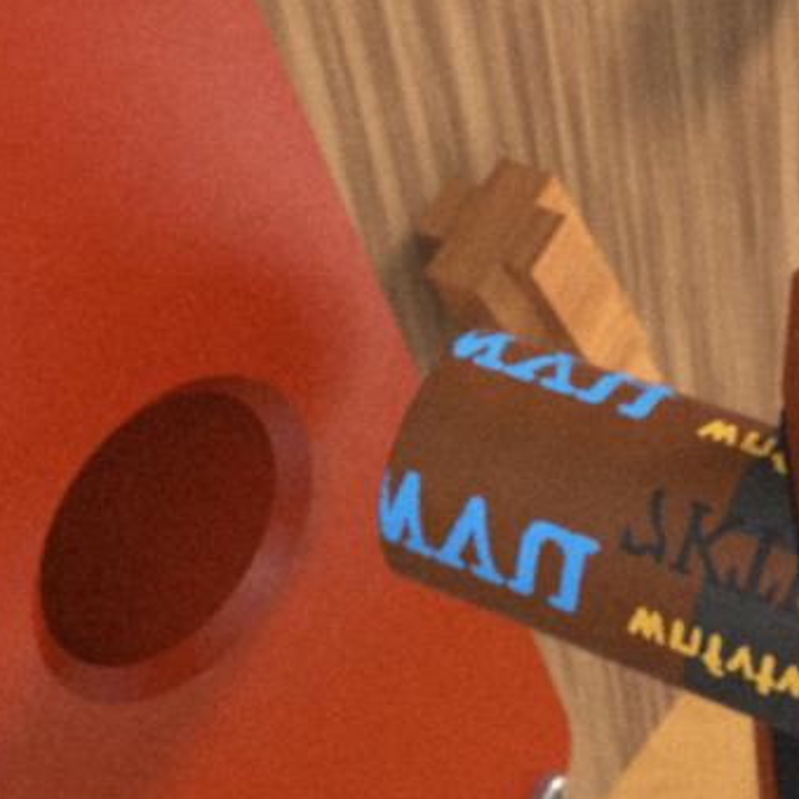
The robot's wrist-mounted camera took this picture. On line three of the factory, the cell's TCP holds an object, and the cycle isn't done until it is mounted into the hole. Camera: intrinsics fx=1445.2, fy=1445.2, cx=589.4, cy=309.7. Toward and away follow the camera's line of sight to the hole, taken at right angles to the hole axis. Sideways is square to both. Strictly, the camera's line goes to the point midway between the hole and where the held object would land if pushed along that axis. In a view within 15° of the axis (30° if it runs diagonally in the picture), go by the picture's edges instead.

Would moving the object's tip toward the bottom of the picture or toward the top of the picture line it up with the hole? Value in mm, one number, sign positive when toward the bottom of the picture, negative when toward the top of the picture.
10.5

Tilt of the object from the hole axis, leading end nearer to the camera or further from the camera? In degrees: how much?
10 degrees nearer

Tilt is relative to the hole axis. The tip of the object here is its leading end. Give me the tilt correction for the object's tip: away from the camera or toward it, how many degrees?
Away from the camera, 10°

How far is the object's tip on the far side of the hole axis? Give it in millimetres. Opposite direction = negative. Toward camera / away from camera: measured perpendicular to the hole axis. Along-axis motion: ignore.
5.9

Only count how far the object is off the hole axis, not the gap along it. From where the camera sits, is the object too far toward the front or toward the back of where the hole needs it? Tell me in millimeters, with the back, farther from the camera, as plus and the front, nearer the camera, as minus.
+5.9 mm

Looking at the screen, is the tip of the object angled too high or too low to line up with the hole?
Too low

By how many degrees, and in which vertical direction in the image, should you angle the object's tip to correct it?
5° up

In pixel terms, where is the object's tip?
[443, 451]

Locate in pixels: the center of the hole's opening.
[185, 540]

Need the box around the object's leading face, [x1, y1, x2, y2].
[373, 327, 504, 573]

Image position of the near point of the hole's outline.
[86, 500]

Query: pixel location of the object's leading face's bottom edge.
[392, 572]

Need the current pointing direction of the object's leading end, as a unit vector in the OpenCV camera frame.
[-0.90, -0.29, 0.33]

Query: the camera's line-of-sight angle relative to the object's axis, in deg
67

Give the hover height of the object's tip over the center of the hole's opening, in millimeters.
8.0

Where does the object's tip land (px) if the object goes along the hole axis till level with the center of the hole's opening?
[338, 402]
